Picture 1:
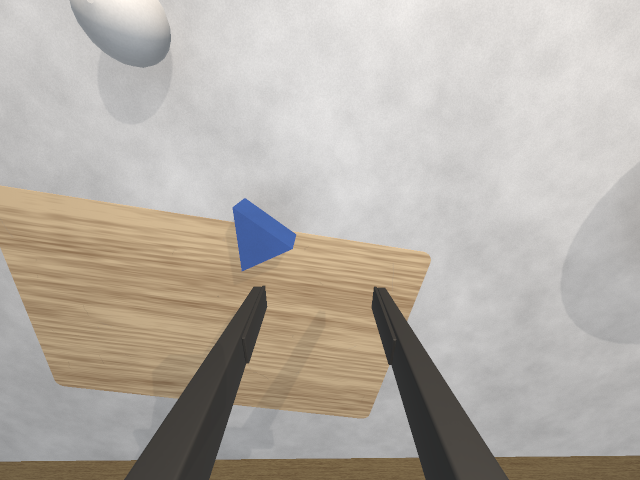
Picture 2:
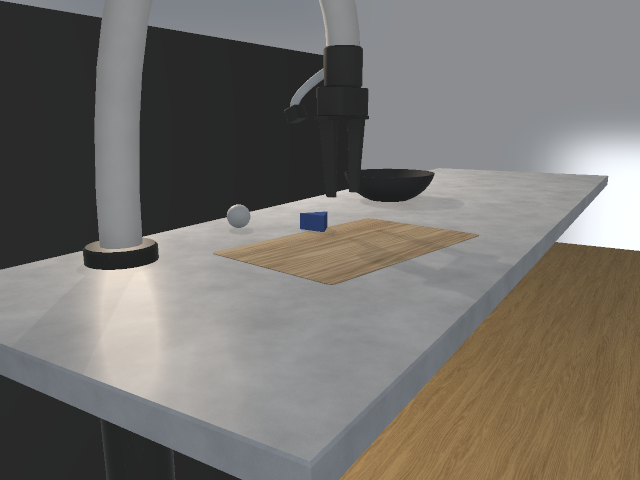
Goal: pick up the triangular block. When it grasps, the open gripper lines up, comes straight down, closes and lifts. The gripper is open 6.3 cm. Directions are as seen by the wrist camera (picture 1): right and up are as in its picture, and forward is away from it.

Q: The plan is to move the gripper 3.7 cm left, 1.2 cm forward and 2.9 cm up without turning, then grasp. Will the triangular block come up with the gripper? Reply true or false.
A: false

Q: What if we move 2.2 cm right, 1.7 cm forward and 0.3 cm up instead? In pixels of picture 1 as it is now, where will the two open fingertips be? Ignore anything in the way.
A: [306, 285] and [400, 286]
